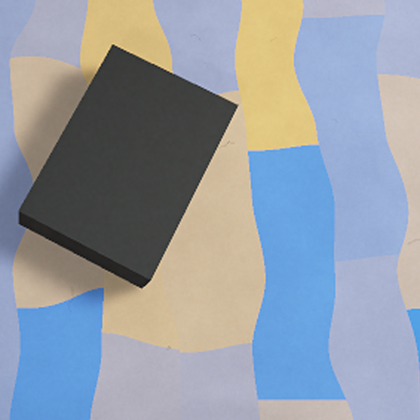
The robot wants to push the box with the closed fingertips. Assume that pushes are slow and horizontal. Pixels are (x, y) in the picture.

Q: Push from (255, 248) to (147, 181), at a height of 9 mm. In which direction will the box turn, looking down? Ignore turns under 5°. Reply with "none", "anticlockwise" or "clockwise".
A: none

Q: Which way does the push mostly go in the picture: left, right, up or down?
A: left
